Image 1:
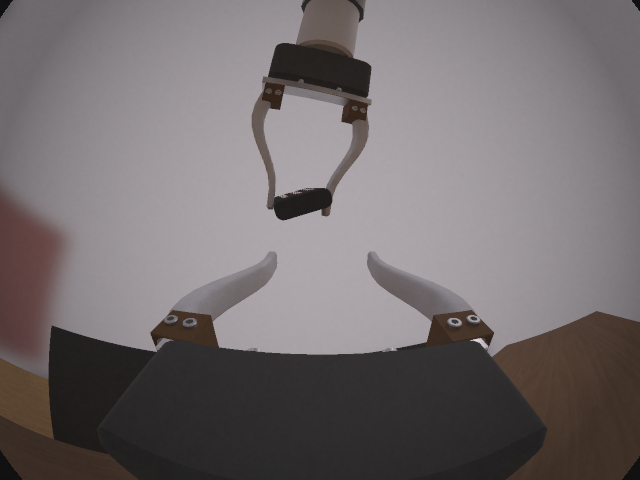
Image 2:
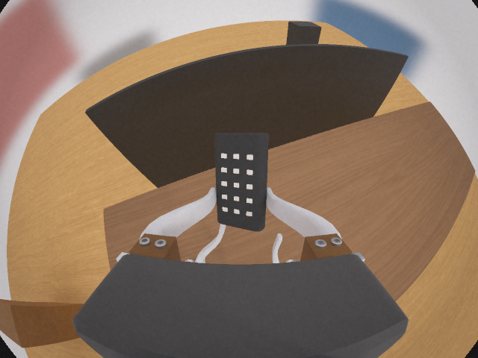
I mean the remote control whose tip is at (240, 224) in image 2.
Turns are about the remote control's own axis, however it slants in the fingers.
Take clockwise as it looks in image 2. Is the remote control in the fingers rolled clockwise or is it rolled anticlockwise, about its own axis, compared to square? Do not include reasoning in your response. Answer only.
clockwise
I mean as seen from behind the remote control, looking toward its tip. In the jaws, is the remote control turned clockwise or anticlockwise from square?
clockwise
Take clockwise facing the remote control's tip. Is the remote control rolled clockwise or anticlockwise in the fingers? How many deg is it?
anticlockwise, 23.7°
